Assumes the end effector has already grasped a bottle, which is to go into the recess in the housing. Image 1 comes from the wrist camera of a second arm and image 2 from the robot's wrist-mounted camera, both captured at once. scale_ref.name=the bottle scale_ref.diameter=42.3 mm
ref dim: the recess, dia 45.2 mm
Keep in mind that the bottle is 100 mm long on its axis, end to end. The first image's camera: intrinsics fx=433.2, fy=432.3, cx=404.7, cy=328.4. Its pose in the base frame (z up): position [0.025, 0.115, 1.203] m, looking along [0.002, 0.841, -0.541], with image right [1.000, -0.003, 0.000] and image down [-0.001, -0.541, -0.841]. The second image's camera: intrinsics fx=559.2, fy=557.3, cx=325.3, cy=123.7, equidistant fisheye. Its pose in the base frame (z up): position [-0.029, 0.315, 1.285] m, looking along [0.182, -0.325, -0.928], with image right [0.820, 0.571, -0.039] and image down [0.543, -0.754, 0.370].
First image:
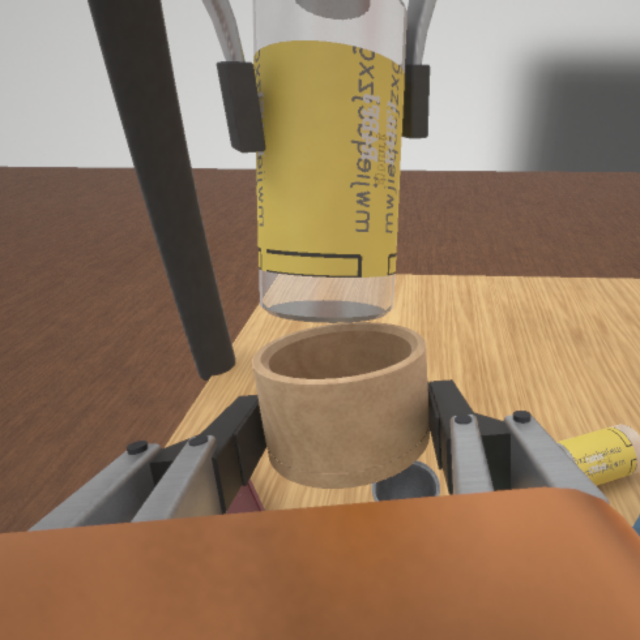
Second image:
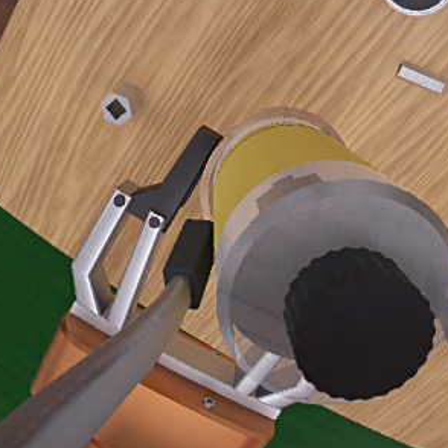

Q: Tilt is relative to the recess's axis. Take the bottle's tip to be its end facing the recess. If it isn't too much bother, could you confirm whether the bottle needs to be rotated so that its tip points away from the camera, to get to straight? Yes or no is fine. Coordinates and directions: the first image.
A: Yes
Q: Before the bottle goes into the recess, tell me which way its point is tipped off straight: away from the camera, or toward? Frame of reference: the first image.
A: Toward
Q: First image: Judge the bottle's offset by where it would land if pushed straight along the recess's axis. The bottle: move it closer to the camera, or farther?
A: Closer
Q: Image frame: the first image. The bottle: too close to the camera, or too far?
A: Too far
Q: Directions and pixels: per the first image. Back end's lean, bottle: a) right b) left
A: a
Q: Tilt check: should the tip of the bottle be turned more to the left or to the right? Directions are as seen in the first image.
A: right
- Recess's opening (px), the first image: [340, 346]
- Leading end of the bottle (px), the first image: [328, 310]
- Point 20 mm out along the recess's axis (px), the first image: [334, 285]
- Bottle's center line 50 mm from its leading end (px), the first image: [330, 145]
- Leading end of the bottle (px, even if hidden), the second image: [281, 184]
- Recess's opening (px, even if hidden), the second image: [281, 197]
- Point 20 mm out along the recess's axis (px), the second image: [280, 214]
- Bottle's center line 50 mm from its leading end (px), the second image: [308, 235]
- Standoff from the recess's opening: 10.8 mm
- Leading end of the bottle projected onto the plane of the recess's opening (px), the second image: [281, 176]
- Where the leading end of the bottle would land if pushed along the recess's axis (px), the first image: [332, 341]
